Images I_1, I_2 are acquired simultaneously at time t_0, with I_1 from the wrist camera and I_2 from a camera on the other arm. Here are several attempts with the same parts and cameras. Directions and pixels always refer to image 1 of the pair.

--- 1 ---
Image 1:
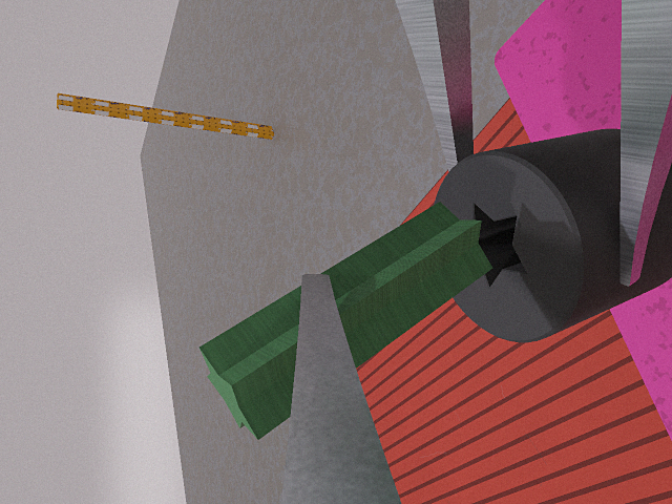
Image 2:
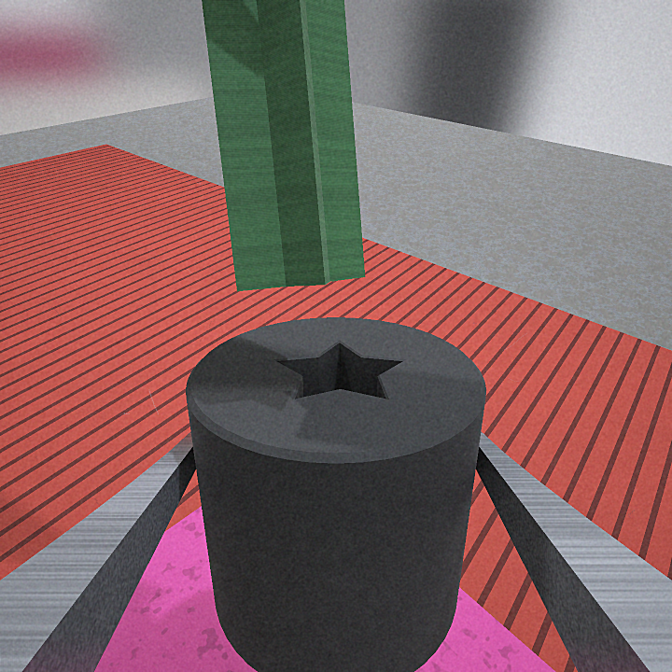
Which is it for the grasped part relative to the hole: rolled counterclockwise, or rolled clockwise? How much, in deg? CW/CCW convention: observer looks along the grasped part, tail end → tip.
10.1° clockwise

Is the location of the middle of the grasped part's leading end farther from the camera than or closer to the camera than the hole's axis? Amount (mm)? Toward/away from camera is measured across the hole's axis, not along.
14.3 mm closer

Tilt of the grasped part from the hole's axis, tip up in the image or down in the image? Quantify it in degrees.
14.0° up
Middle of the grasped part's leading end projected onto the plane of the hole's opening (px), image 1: (513, 224)
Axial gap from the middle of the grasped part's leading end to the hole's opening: 27.5 mm

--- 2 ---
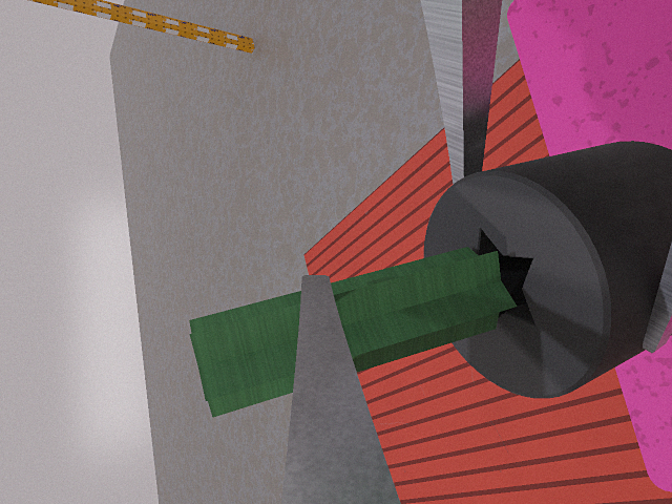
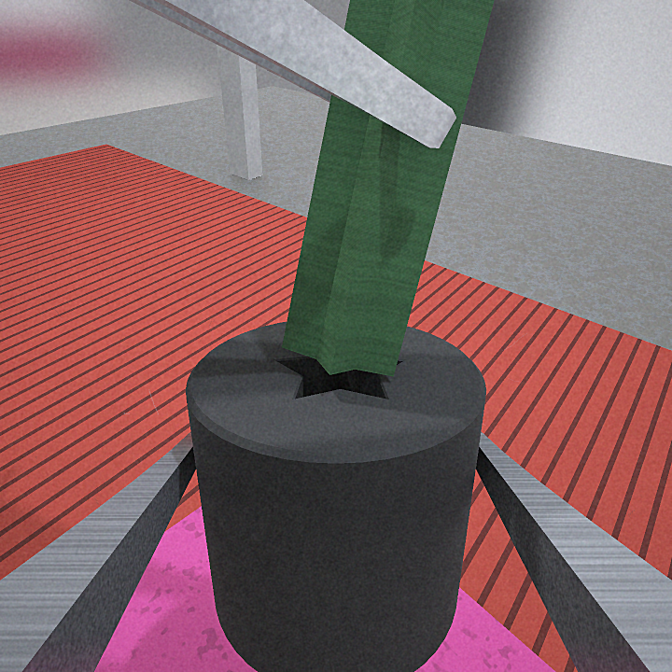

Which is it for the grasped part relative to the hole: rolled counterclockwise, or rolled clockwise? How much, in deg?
26.0° counterclockwise

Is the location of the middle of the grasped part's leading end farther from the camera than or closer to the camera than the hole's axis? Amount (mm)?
0.2 mm closer

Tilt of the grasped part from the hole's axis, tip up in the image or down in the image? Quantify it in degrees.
3.7° down
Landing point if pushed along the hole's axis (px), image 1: (496, 281)
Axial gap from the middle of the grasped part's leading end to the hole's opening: 3.9 mm

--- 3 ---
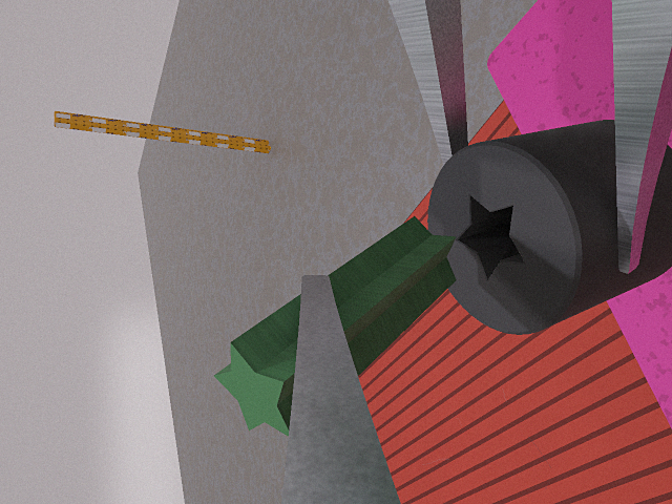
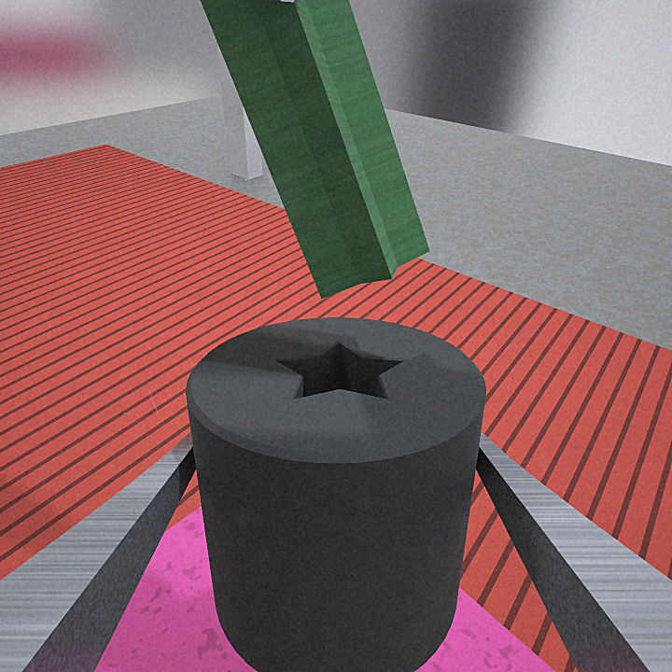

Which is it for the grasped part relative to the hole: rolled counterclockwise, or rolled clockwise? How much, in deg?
20.2° clockwise

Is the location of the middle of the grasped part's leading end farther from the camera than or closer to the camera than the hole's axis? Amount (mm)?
8.0 mm farther

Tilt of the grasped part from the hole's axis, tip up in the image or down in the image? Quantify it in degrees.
13.5° up
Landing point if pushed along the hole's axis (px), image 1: (474, 238)
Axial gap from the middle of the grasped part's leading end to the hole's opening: 26.0 mm

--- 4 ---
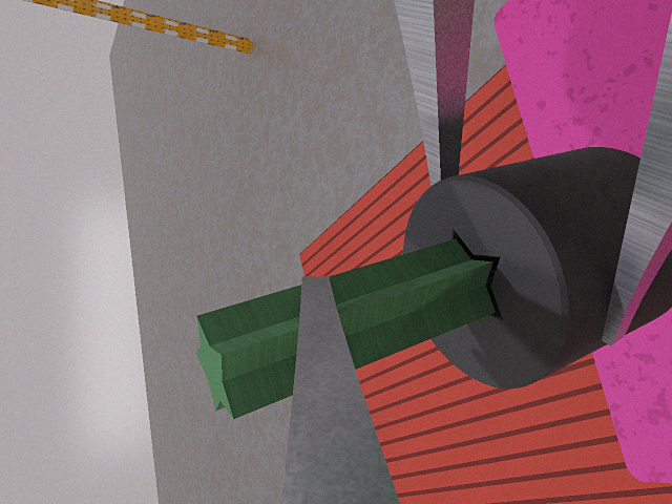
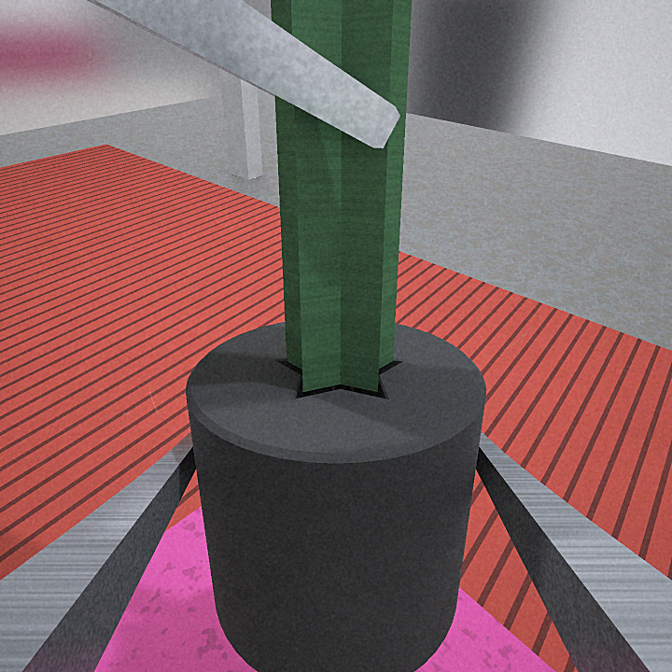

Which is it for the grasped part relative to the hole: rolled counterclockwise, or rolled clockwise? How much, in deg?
0.0°

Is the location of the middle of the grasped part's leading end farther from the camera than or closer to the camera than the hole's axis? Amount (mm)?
0.0 mm

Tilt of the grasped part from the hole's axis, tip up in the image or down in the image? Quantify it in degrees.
0.0°
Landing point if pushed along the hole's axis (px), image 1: (467, 280)
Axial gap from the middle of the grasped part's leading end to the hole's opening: 0.2 mm

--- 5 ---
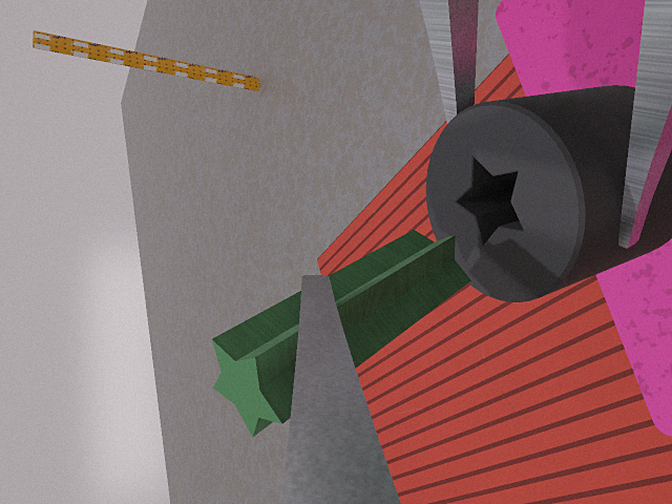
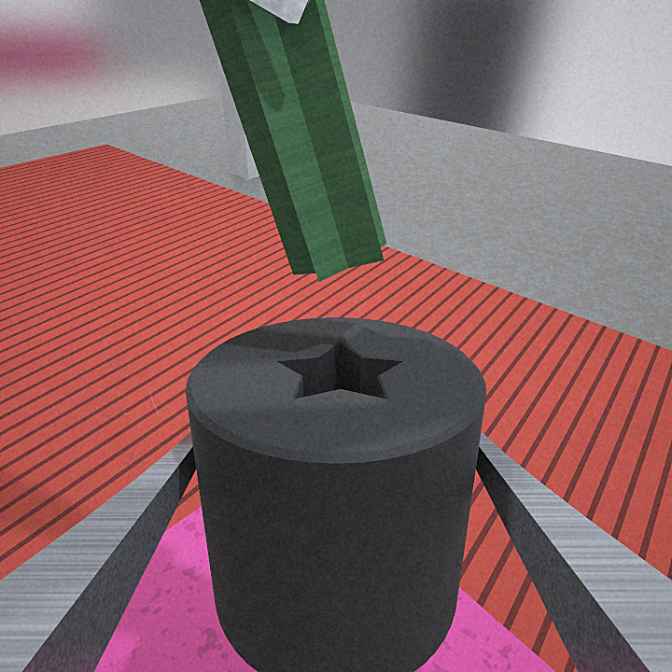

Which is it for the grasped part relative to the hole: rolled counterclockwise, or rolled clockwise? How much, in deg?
9.8° counterclockwise

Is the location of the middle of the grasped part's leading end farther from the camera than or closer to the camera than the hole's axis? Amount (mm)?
11.8 mm farther

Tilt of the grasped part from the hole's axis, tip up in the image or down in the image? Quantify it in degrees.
9.0° up
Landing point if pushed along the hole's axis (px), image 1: (480, 248)
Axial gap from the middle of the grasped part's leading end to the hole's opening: 24.2 mm
